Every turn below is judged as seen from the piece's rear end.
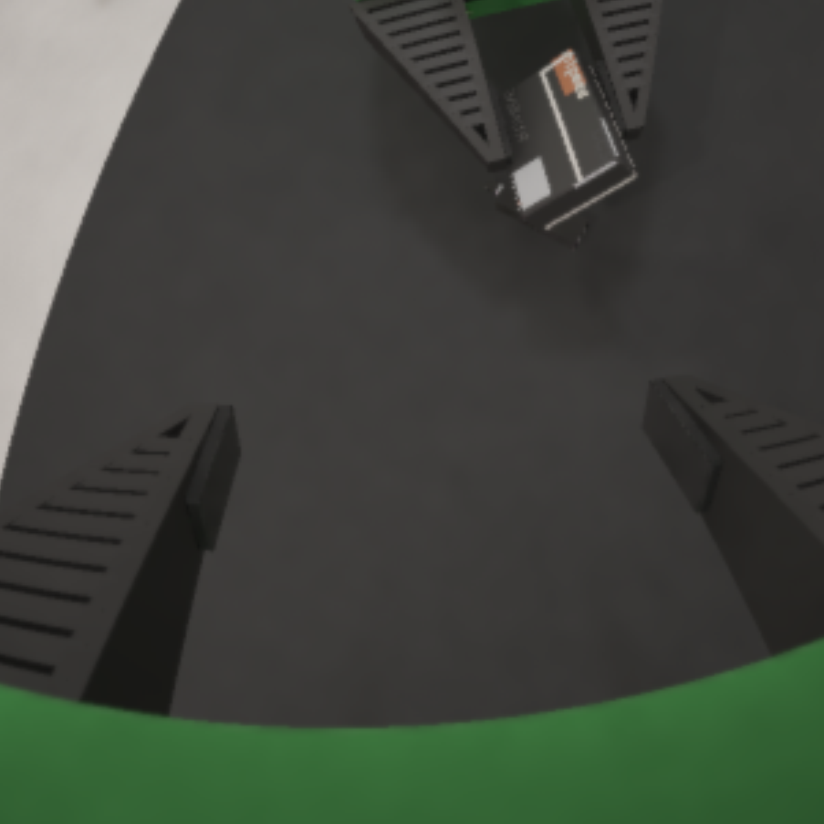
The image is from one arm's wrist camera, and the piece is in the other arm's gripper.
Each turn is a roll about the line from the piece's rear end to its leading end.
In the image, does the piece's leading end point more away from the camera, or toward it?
toward

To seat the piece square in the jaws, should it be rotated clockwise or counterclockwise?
counterclockwise
